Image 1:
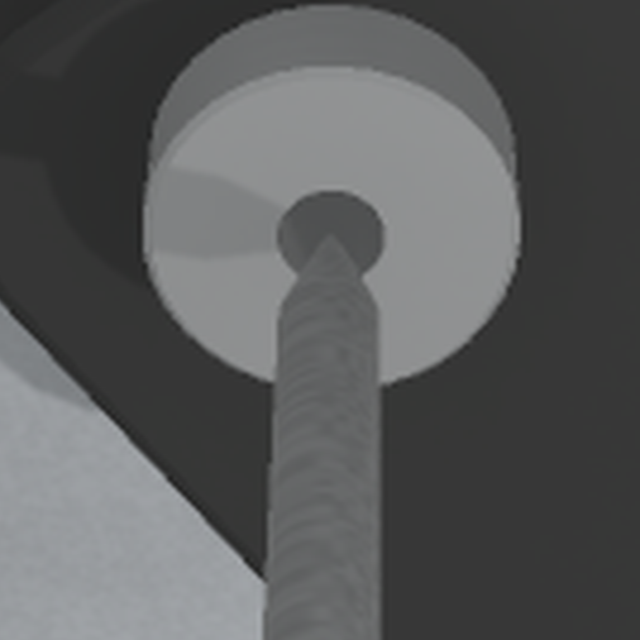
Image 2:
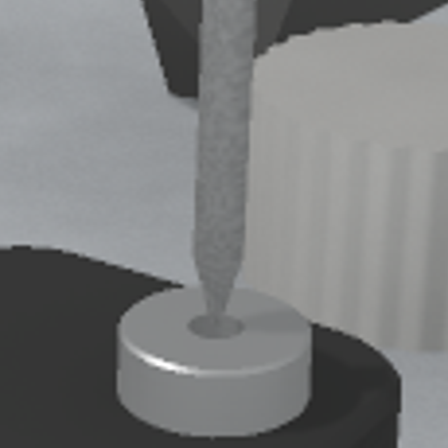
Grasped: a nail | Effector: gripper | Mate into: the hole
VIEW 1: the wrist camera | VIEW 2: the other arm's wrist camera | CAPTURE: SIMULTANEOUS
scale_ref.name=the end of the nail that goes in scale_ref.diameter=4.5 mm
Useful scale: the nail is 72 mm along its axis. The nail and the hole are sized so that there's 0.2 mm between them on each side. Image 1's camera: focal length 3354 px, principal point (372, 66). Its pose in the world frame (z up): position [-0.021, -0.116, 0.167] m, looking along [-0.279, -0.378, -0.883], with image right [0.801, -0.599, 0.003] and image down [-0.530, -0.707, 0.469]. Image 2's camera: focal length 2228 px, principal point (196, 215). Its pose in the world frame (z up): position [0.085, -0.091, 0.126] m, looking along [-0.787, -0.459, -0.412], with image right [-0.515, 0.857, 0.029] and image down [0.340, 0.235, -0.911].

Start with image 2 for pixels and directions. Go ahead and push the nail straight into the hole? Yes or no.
Yes. It's lined up and straight, so guide it straight in.
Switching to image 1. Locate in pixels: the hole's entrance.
(331, 237)
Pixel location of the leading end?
(331, 240)
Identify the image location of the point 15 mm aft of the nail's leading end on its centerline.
(326, 423)
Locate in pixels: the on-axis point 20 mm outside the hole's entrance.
(327, 490)
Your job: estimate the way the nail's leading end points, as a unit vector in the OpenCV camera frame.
[0.00, -0.46, 0.89]
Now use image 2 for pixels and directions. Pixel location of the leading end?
(215, 324)
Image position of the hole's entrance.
(215, 326)
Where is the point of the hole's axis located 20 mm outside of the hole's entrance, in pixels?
(223, 119)
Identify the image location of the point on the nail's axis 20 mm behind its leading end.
(224, 117)
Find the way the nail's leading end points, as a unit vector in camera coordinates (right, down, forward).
[-0.03, 0.91, 0.42]
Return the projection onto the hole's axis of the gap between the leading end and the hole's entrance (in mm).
0.2
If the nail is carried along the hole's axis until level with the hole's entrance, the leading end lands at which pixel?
(215, 325)
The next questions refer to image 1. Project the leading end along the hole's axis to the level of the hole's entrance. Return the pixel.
(331, 239)
